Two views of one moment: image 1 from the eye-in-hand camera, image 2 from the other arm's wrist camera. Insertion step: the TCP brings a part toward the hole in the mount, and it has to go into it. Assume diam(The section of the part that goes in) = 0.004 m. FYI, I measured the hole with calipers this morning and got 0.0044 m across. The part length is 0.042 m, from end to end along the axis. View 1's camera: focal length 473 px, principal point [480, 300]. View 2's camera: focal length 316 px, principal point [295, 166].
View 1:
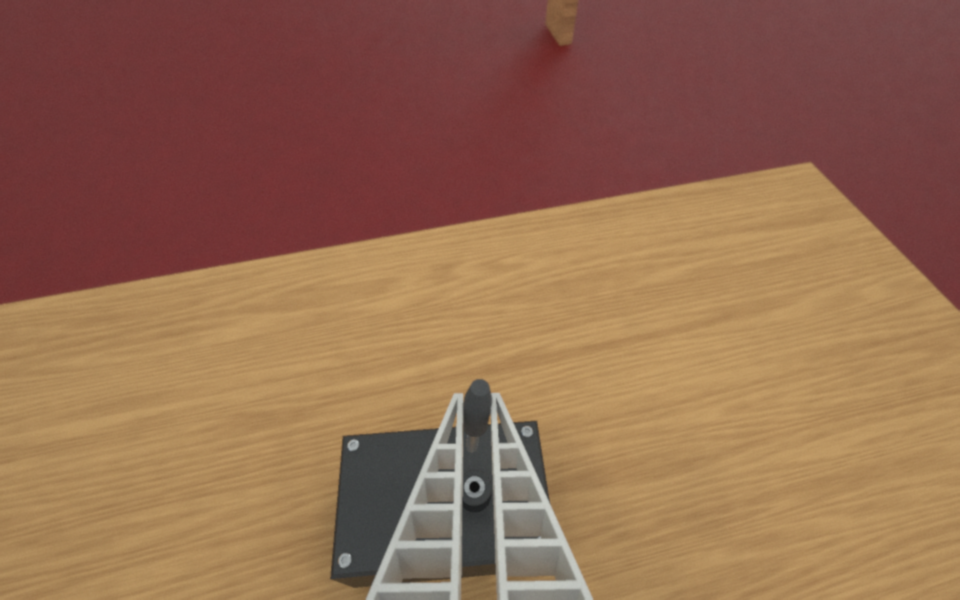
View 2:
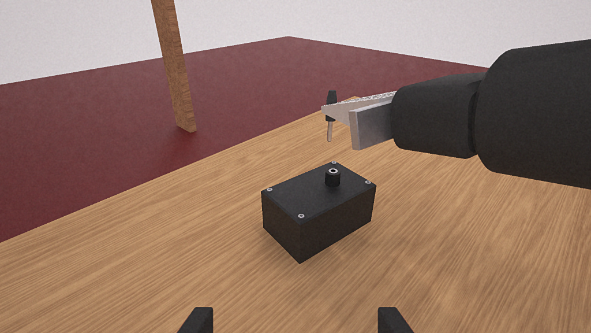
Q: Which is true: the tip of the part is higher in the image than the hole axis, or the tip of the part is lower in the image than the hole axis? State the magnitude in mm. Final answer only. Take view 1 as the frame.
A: higher, 6.8 mm
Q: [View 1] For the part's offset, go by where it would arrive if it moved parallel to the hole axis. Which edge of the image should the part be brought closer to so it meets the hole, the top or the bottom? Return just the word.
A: bottom
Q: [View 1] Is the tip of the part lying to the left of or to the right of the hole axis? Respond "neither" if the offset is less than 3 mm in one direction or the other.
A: neither
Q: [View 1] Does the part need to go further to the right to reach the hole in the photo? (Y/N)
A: Y
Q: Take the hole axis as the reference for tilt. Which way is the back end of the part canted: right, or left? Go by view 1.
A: It's canted right.
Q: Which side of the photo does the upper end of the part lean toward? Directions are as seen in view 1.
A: The right.
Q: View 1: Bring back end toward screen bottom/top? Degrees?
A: Toward screen bottom, 5°
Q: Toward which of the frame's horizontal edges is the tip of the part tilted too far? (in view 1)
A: Toward the bottom edge
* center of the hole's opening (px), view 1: [474, 486]
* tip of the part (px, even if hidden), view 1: [471, 447]
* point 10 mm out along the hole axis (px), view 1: [474, 479]
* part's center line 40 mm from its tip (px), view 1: [479, 390]
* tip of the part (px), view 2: [329, 141]
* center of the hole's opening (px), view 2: [333, 170]
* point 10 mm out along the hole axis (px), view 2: [333, 160]
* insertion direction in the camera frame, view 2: [0.00, 0.86, 0.52]
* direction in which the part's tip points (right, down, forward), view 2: [-0.02, 0.91, 0.42]
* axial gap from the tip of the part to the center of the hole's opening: 25.6 mm
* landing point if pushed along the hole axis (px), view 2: [327, 167]
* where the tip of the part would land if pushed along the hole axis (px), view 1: [472, 468]
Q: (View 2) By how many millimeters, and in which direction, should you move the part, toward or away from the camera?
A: 4.6 mm toward the camera
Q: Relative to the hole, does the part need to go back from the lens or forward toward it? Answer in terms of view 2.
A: Forward toward the lens, 4.6 mm.
